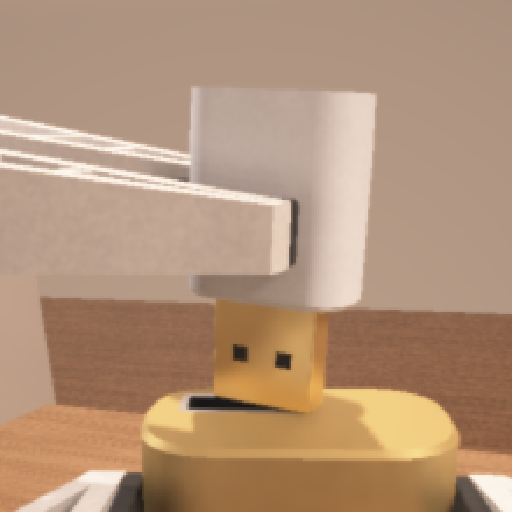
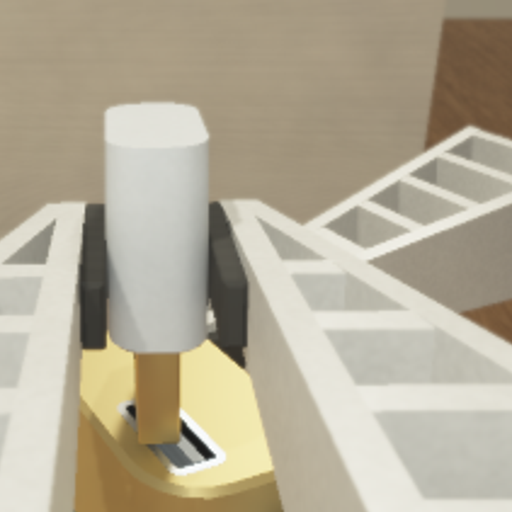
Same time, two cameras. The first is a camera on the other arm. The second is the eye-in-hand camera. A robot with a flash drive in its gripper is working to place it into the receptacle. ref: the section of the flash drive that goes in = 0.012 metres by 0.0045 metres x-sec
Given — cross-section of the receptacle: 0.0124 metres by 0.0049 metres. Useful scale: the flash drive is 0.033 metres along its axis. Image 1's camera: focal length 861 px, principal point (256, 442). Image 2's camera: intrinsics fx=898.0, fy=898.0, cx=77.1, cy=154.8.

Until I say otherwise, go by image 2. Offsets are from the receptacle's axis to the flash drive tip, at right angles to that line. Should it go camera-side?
Yes.
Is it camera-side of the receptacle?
No.
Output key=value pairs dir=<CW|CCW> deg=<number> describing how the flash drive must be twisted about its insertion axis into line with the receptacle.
dir=CCW deg=25
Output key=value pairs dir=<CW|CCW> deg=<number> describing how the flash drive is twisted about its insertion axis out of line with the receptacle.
dir=CW deg=25
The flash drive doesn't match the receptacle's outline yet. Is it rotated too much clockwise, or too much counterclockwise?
It's rotated too much clockwise.
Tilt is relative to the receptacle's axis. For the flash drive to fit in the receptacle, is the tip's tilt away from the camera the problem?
No
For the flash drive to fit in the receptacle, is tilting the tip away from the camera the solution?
Yes
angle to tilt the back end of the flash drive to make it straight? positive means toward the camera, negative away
+2°
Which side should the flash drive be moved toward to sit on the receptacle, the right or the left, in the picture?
right
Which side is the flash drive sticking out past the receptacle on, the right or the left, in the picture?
left
